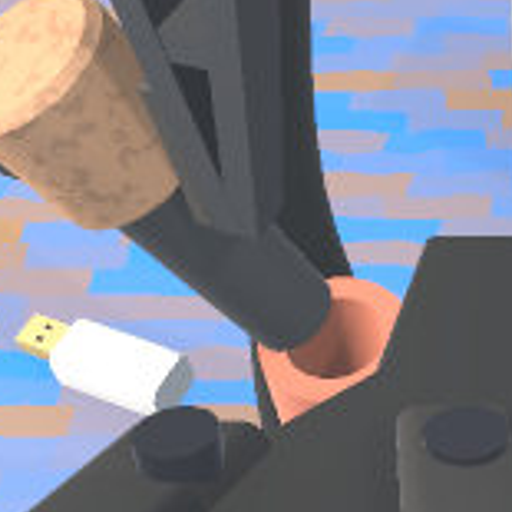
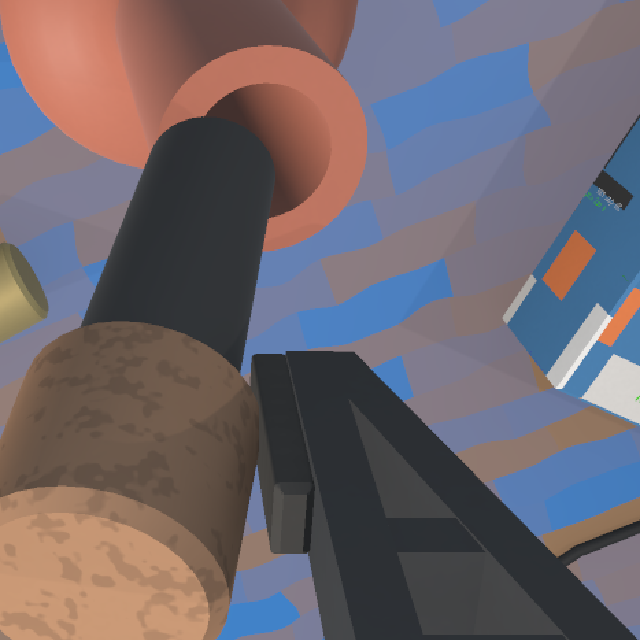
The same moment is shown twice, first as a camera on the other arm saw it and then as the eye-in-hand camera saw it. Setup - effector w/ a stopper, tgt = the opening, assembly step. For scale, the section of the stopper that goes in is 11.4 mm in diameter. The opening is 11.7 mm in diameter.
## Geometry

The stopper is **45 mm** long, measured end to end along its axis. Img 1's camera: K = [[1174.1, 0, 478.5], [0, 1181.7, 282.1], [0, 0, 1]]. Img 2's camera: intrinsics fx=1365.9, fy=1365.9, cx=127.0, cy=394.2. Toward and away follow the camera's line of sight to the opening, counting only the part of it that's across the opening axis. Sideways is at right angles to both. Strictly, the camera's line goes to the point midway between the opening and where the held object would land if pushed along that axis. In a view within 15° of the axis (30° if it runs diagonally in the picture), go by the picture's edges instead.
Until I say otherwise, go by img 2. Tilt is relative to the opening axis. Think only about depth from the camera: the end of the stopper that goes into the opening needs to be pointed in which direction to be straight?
Away from the camera
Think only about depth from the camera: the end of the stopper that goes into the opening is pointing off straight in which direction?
Toward the camera
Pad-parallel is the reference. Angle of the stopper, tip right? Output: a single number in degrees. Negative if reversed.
+12
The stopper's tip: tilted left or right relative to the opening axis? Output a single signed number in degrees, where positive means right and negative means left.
+20
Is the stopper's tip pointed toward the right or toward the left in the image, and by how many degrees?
Toward the right, 20°
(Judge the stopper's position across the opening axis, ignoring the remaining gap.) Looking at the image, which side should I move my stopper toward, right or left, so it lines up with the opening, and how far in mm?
Right, 4.4 mm
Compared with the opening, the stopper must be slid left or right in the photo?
Right
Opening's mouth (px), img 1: (334, 337)
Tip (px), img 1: (292, 311)
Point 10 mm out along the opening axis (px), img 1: (320, 281)
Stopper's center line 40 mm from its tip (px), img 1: (55, 89)
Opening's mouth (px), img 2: (261, 152)
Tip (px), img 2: (211, 173)
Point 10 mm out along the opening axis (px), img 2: (283, 194)
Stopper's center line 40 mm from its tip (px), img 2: (106, 536)
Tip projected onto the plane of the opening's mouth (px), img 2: (205, 160)
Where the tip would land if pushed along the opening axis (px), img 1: (297, 328)
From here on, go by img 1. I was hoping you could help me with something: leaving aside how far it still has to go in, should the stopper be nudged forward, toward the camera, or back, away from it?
forward
